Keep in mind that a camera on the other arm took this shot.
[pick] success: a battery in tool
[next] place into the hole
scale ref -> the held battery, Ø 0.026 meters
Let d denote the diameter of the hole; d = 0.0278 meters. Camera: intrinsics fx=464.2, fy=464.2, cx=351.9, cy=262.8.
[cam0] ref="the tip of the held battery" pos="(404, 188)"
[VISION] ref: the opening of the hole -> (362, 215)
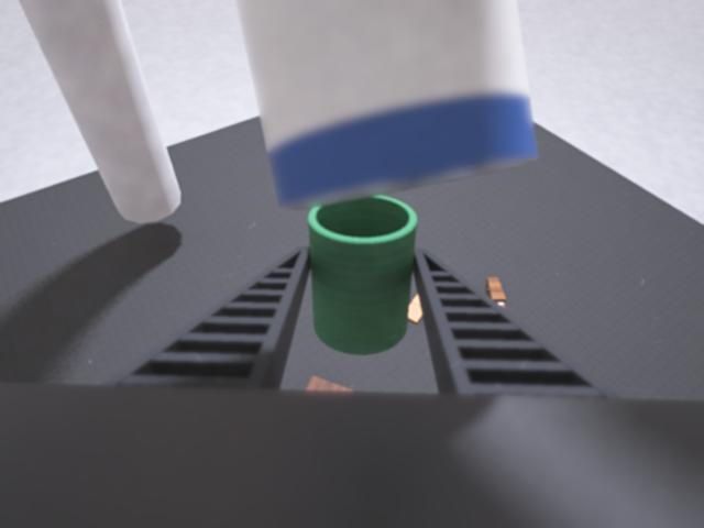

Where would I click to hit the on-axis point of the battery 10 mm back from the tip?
(387, 90)
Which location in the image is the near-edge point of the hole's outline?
(360, 238)
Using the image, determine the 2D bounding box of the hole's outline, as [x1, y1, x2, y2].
[315, 196, 409, 237]
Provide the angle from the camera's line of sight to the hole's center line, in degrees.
64 degrees
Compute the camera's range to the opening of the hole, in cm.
13.7 cm
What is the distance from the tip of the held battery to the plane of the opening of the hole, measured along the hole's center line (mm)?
41.3 mm
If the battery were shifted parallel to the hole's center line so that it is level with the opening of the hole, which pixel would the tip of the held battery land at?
(386, 444)
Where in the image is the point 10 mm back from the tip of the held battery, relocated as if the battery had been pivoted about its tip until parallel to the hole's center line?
(411, 87)
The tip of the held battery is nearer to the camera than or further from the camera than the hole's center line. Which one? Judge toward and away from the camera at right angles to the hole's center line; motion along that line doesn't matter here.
nearer
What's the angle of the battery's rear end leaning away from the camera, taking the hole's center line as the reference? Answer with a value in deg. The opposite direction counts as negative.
24
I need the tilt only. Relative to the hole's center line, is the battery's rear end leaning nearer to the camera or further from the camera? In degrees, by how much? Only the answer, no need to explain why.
further, 24 degrees
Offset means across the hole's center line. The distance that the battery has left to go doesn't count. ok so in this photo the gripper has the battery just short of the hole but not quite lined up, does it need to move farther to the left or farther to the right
farther to the left
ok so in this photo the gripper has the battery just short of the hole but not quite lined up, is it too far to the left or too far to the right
too far to the right
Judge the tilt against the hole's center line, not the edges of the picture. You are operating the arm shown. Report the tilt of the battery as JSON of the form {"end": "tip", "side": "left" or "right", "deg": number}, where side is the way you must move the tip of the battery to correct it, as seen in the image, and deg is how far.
{"end": "tip", "side": "left", "deg": 13}
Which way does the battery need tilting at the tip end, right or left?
Left
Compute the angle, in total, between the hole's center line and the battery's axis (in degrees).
27 degrees
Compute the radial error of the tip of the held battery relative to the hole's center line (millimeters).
78.2 mm
